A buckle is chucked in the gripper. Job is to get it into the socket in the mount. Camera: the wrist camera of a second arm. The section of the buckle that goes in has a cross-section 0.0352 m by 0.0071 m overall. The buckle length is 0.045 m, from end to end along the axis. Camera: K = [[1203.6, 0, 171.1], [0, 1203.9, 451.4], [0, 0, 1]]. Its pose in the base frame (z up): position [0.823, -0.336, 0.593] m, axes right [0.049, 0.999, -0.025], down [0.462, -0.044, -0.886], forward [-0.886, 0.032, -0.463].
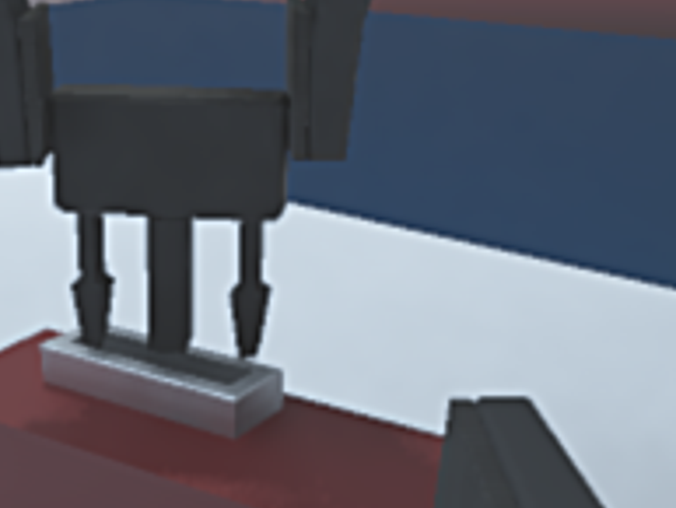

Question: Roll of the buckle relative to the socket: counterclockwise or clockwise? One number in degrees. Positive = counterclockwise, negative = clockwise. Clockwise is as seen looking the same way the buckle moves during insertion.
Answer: 25
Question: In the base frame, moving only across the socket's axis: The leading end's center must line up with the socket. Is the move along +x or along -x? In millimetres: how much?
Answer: 1.3 mm +x
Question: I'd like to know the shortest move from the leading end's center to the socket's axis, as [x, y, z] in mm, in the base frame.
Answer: [1.3, -2.4, 0.0]
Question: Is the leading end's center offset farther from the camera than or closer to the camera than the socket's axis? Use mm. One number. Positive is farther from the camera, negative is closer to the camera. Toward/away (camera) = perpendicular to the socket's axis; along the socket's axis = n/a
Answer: 1.4
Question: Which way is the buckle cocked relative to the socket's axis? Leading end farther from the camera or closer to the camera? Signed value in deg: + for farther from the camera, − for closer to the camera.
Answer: 1
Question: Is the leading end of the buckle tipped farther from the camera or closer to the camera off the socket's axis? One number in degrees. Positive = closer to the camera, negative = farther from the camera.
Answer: -1
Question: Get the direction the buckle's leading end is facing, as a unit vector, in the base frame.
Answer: [-0.01, -0.01, -1.00]
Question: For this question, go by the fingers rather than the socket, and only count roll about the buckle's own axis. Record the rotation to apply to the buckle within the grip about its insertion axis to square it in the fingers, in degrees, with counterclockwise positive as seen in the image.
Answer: +10°
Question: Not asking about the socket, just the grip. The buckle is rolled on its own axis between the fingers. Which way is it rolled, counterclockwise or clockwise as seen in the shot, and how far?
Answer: Clockwise, 10°
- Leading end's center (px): (171, 345)
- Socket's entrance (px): (158, 355)
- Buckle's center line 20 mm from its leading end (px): (170, 237)
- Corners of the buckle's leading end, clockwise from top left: (91, 332), (261, 343), (256, 359), (80, 347)
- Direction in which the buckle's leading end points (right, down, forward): [0.01, 0.88, 0.47]
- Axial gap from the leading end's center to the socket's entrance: 1.3 mm
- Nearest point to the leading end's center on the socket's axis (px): (158, 348)
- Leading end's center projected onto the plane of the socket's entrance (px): (171, 352)
